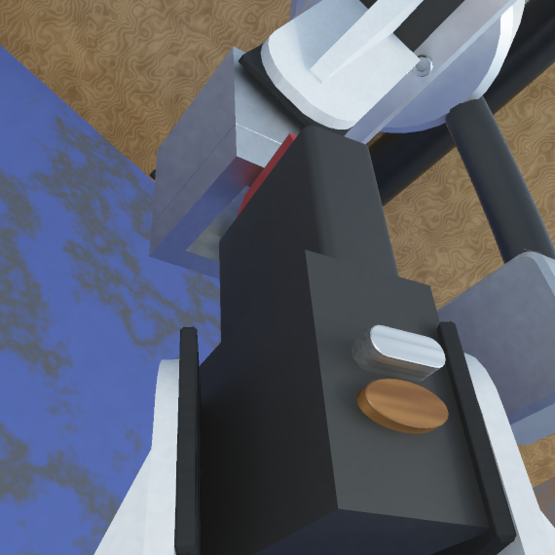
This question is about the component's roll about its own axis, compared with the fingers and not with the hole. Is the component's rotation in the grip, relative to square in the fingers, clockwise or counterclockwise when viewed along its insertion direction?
Clockwise
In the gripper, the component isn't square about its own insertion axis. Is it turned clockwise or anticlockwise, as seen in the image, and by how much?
clockwise, 25°
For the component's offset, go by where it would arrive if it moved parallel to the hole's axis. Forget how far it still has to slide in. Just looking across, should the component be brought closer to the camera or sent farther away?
farther away
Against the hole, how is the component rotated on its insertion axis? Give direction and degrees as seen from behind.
Anticlockwise 6°
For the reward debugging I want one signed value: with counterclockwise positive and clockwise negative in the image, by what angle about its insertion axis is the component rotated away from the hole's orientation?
6°
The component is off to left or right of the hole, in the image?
Right
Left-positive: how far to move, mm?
7 mm
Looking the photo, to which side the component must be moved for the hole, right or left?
Left
